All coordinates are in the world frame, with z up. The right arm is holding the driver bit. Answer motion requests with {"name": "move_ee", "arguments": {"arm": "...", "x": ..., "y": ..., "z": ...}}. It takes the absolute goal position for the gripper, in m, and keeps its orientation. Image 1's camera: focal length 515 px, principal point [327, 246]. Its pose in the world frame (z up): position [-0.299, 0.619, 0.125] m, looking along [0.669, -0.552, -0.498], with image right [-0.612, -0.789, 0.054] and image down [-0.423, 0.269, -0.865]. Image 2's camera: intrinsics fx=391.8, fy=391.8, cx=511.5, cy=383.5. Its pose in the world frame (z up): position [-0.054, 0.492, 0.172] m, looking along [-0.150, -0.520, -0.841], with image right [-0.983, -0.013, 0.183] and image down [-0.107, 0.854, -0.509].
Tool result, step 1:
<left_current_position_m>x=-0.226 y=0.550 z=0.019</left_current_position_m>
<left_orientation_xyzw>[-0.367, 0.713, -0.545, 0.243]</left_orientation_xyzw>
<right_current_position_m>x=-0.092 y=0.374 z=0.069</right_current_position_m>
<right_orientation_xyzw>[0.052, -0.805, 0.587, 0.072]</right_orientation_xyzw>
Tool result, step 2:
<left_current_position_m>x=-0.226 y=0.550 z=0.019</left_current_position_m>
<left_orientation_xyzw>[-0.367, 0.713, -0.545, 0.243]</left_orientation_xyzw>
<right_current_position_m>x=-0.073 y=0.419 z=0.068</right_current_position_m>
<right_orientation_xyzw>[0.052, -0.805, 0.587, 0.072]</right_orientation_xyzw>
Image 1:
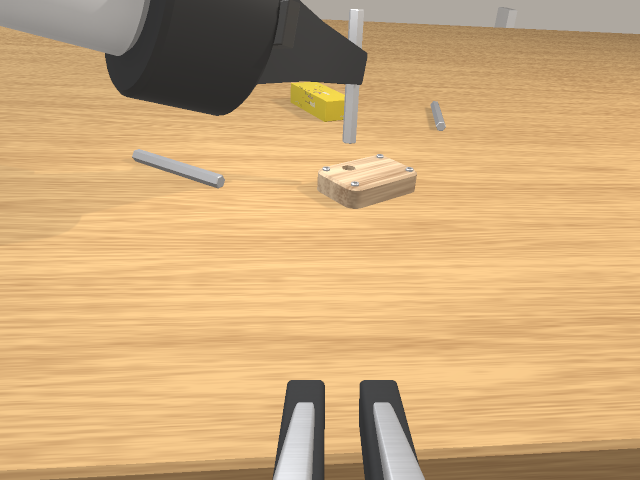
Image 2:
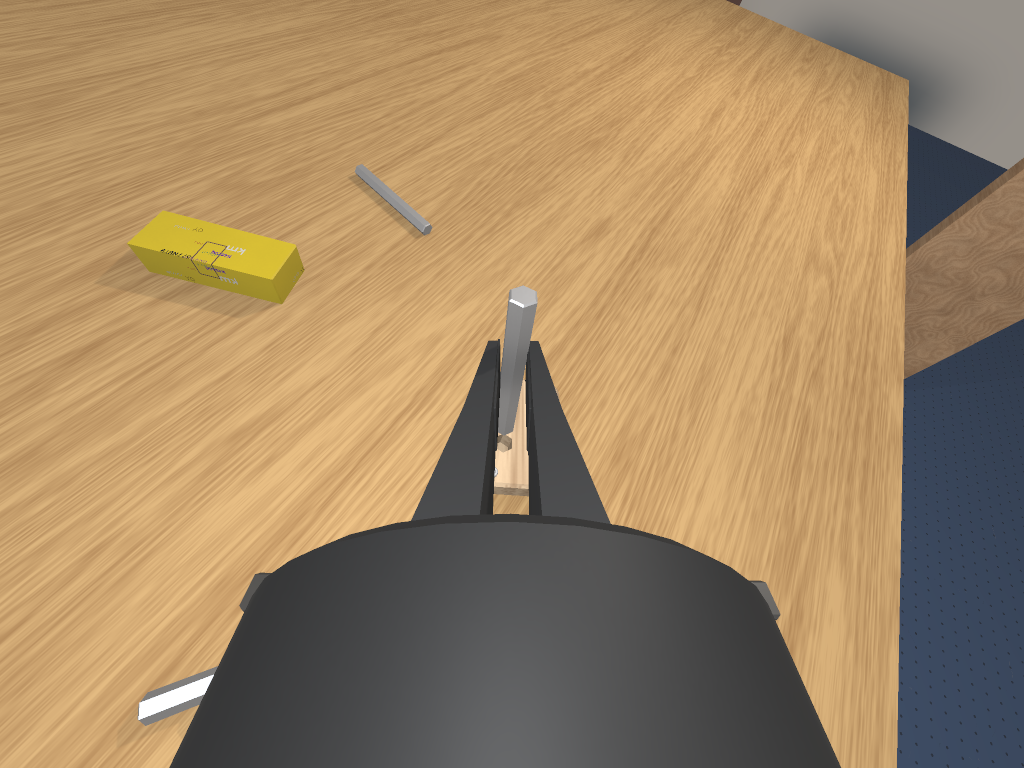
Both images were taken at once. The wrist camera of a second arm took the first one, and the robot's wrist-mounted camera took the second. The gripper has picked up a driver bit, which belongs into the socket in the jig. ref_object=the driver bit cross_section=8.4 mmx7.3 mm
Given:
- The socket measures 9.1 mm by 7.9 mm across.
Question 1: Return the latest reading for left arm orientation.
[-0.367, 0.713, -0.545, 0.243]
